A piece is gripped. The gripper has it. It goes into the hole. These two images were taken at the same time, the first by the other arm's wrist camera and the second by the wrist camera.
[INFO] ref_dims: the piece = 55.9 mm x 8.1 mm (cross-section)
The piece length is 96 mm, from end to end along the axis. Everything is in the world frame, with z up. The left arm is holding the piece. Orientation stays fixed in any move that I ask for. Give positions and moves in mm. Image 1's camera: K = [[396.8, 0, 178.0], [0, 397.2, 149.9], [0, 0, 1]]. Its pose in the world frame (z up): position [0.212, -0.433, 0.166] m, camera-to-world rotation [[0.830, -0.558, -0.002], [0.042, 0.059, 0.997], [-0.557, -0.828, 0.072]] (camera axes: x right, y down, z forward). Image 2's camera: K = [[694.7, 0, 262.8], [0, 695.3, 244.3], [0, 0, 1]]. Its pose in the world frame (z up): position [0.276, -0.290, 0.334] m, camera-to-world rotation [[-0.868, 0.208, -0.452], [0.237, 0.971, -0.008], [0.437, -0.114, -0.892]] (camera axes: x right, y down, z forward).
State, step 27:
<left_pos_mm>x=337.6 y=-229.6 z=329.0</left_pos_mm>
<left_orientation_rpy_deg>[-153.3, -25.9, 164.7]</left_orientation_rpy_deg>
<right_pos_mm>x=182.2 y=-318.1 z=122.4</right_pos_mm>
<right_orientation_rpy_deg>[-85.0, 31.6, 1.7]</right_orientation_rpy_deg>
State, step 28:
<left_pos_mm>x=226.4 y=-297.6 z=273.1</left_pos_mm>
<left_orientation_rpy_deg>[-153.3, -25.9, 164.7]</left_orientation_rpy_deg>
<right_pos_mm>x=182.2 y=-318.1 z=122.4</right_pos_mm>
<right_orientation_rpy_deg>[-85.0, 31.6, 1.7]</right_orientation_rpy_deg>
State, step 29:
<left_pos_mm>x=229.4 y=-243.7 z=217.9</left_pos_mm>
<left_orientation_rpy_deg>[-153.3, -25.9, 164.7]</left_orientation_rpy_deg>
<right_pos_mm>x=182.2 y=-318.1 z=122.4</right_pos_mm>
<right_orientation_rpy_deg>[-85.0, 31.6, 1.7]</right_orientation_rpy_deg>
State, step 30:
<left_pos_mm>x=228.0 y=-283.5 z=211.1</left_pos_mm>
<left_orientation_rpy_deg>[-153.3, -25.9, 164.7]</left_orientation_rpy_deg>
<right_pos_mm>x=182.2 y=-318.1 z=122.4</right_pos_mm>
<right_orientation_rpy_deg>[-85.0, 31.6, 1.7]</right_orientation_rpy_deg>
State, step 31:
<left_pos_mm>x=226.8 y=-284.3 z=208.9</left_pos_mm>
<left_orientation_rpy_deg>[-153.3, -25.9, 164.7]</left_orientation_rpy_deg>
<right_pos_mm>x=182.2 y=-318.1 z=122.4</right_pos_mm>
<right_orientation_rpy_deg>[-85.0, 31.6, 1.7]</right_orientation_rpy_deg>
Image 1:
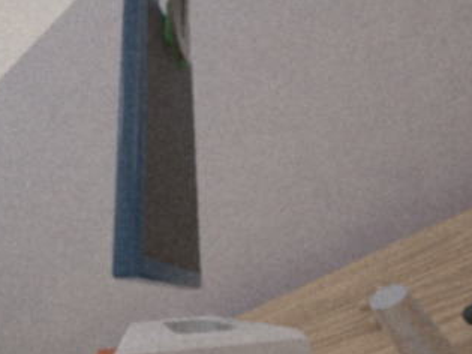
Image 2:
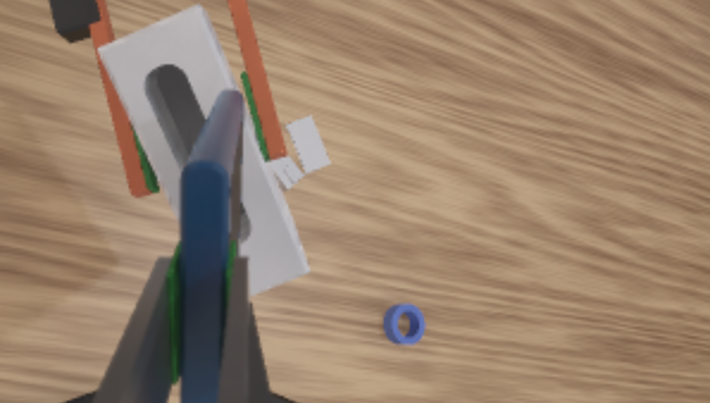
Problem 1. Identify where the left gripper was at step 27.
x=337.6 y=-229.6 z=329.0
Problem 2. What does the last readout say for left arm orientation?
[-153.3, -25.9, 164.7]
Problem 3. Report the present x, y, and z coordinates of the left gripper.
x=226.8 y=-284.3 z=208.9
